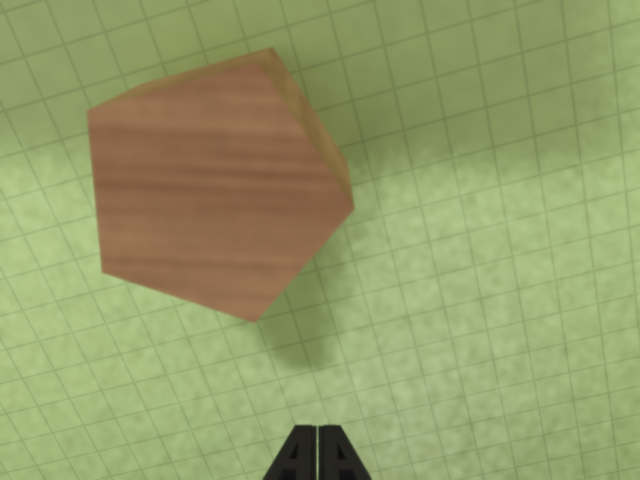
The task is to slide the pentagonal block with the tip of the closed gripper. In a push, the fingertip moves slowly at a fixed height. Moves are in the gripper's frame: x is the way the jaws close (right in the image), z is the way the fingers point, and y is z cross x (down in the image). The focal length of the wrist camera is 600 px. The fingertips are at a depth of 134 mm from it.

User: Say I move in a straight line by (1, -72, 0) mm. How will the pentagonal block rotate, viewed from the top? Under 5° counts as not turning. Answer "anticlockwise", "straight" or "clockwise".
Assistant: anticlockwise

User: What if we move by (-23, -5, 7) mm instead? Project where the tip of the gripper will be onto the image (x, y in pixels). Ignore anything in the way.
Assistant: (217, 394)

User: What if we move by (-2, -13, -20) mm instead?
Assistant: (304, 447)
